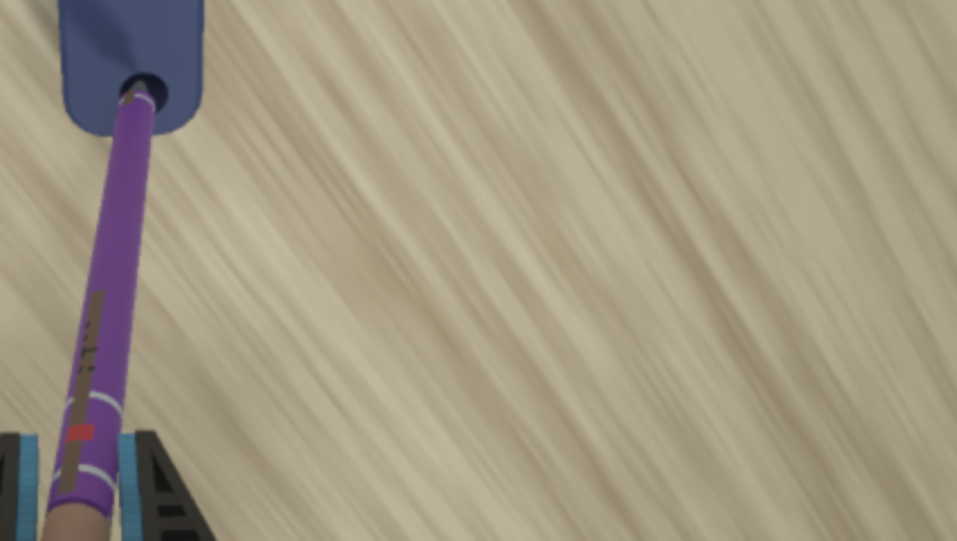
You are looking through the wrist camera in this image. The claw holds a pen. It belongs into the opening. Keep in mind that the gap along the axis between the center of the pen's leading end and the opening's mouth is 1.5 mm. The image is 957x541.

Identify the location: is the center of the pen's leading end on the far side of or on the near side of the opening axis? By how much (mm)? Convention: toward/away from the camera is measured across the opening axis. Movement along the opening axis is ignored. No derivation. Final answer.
5 mm to the near side
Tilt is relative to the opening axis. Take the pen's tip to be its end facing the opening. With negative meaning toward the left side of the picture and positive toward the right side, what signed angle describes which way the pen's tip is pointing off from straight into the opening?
+7°
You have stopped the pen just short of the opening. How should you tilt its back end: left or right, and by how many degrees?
Right, 7°
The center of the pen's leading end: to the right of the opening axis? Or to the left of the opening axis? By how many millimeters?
0 mm
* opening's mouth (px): (143, 94)
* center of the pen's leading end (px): (140, 79)
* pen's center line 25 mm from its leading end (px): (134, 127)
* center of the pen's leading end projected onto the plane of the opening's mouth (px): (140, 76)
